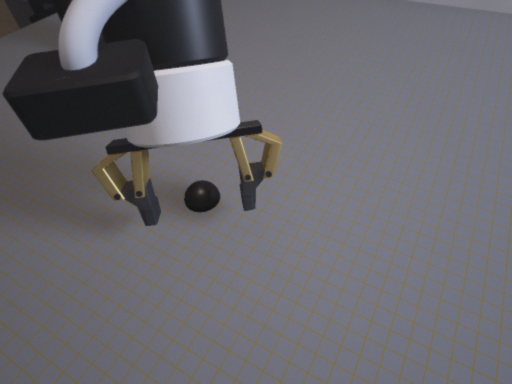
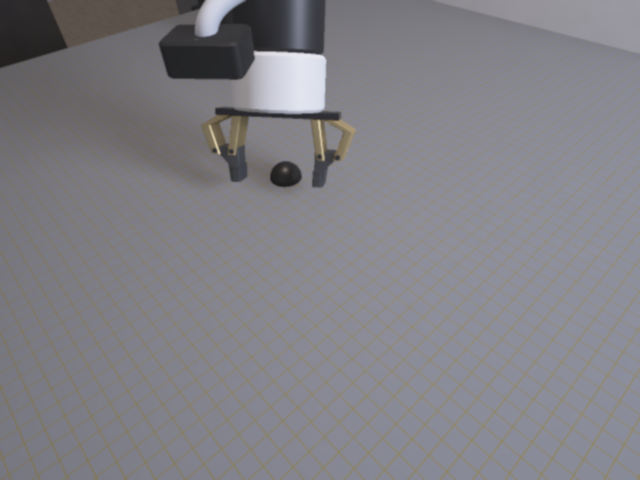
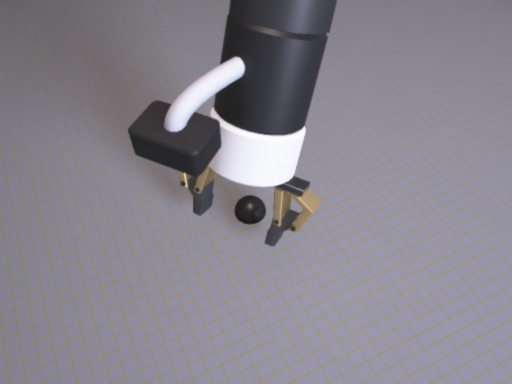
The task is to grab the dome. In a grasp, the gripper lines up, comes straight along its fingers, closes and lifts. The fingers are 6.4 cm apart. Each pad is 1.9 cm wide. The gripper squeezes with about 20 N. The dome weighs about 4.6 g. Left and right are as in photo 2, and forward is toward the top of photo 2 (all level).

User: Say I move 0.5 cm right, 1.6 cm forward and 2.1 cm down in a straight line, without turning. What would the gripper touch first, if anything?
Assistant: The table
